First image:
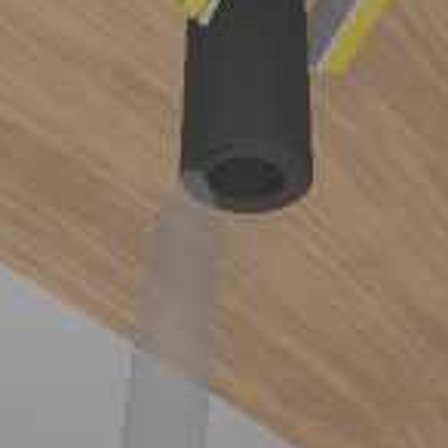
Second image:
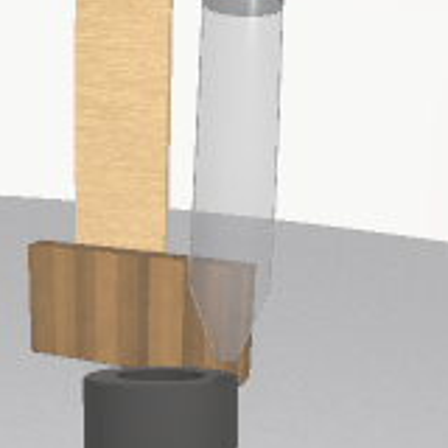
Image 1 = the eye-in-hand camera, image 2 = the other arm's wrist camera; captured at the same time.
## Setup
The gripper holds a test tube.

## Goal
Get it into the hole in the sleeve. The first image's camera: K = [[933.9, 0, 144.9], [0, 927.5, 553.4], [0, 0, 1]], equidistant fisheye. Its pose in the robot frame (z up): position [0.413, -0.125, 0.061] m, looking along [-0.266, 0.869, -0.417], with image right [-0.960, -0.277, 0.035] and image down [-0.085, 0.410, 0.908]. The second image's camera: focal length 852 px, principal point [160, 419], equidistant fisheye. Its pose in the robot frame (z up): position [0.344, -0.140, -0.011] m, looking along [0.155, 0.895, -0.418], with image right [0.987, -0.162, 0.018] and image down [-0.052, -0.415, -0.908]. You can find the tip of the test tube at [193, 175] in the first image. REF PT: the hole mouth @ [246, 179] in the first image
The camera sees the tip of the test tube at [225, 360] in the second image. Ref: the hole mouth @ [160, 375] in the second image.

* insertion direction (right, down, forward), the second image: [0.00, 0.98, 0.18]

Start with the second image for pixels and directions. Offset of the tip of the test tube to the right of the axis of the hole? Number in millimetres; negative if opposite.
+9
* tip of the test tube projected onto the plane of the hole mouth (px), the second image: [225, 374]

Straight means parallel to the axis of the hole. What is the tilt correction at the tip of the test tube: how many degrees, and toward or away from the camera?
2° away from the camera

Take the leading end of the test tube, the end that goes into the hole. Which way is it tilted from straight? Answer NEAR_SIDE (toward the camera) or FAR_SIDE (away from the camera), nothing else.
NEAR_SIDE
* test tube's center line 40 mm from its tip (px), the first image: [168, 398]
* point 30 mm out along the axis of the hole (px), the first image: [243, 338]
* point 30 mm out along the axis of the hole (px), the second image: [160, 165]
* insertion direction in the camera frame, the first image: [0.06, -0.98, 0.20]
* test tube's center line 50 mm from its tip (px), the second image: [241, 23]

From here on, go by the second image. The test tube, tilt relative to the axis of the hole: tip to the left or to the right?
left

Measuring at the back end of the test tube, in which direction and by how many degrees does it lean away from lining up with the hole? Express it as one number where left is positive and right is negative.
-3°

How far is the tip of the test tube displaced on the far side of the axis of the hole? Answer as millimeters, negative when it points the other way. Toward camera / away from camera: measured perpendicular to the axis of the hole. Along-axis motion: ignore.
+1

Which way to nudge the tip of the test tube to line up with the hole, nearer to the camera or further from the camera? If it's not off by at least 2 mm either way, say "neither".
neither
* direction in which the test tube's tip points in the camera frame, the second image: [-0.05, 0.99, 0.16]
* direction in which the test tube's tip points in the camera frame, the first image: [0.11, -0.97, 0.19]
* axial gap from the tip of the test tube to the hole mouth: 2 mm
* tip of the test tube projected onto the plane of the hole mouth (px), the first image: [193, 165]
